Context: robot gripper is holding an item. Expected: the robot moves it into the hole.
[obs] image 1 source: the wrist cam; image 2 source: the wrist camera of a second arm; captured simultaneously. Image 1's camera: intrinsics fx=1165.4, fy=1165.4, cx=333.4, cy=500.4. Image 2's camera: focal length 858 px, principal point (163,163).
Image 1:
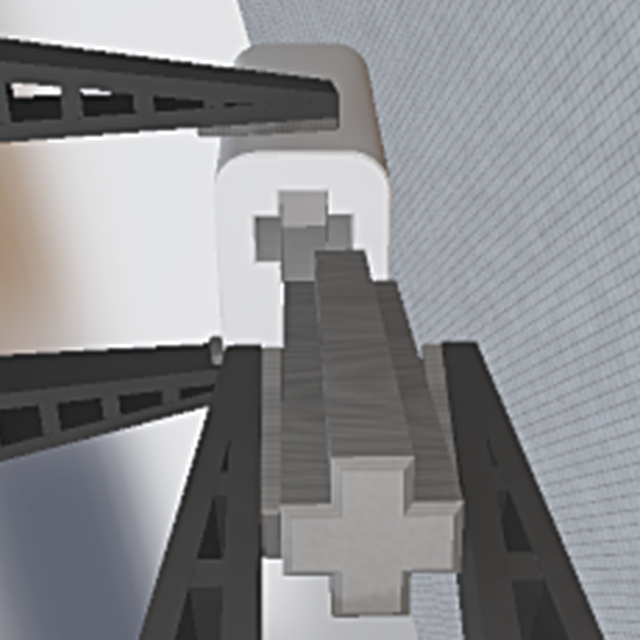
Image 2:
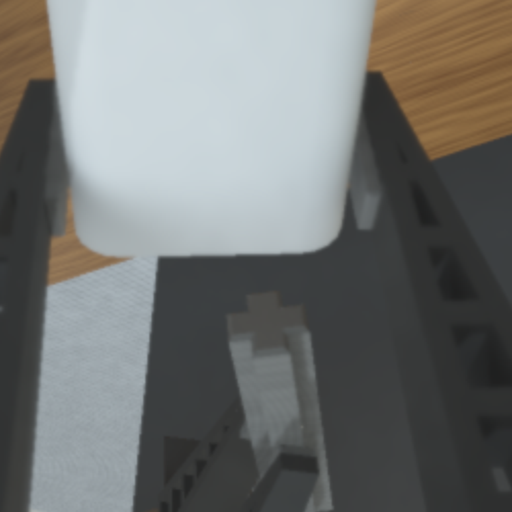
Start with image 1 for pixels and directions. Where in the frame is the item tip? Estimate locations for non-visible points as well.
(339,303)

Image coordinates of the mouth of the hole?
(304,239)

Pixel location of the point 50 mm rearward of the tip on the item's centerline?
(356,428)

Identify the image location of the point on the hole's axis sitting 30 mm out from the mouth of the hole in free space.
(306,311)

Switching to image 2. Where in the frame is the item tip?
(266,320)

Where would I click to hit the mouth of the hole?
(239,188)

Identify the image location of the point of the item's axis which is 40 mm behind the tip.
(285,423)

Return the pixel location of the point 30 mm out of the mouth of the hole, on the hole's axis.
(234,300)

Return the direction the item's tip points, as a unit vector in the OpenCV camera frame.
[-0.19, -0.75, -0.64]

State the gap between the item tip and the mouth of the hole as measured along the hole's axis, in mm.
42 mm

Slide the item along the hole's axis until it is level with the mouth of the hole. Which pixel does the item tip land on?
(279,169)

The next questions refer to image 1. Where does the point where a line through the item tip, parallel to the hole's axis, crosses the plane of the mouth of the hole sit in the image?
(331,199)

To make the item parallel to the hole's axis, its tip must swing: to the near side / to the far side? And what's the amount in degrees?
near side, 10°

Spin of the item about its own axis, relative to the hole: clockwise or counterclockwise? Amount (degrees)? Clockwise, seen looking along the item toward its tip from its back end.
0°

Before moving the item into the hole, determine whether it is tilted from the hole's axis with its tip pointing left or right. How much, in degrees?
left, 1°

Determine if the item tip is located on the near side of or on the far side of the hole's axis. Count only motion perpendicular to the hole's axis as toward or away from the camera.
near side

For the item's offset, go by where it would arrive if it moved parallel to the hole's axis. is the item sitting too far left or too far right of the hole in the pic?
too far right

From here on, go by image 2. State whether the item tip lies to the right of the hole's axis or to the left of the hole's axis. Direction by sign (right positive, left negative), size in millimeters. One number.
+7

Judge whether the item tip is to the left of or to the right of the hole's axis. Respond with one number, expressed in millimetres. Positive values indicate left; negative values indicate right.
-7
